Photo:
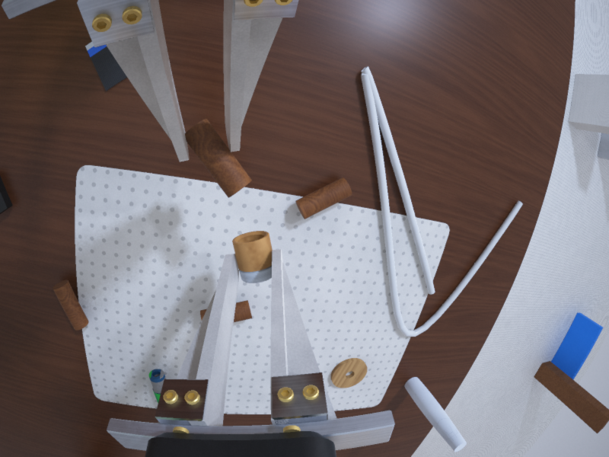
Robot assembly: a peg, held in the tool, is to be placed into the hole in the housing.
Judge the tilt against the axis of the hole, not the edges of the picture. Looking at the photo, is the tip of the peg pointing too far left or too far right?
It's pointing too far right.
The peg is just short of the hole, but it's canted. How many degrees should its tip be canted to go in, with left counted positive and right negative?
+26°
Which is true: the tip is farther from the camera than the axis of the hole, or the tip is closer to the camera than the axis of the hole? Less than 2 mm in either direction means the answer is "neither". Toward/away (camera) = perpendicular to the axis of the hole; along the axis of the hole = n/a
Closer
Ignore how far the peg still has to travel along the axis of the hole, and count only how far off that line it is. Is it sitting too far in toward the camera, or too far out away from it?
Too far in toward the camera
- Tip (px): (240, 188)
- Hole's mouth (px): (250, 236)
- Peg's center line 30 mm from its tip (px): (204, 141)
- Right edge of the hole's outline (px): (263, 233)
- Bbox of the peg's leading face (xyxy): [228, 180, 251, 197]
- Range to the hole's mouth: 17.9 cm
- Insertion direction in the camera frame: [0.15, 0.95, 0.28]
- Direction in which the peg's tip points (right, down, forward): [0.56, 0.77, 0.28]
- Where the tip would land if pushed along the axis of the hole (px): (250, 241)
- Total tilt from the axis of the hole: 26°
